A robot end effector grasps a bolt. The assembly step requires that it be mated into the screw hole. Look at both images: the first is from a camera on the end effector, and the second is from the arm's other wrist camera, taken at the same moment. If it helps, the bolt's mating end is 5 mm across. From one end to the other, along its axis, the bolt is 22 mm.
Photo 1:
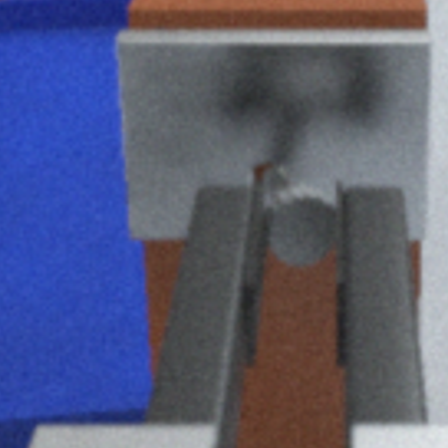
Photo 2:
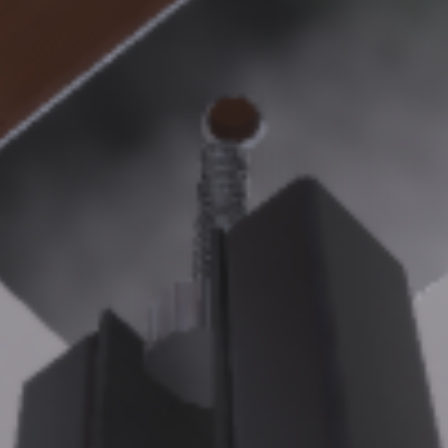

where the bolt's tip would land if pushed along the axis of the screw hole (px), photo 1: (277, 172)

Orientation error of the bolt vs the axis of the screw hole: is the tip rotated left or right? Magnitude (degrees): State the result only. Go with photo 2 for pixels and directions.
right, 5 degrees

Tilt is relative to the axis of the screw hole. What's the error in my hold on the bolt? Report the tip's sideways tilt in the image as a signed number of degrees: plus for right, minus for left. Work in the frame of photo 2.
5°
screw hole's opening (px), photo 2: (234, 123)
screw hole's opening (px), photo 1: (265, 177)
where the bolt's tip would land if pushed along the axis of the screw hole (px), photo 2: (225, 144)

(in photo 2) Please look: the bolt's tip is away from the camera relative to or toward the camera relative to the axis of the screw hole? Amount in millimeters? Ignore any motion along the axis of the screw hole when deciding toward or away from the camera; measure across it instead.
away, 2.2 mm

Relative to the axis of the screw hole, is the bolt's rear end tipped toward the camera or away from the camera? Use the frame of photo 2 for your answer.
away

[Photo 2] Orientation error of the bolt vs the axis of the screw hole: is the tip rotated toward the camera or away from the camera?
toward
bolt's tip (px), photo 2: (225, 155)
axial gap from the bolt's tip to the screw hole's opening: 1.9 mm
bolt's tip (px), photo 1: (276, 178)
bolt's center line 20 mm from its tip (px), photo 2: (214, 344)
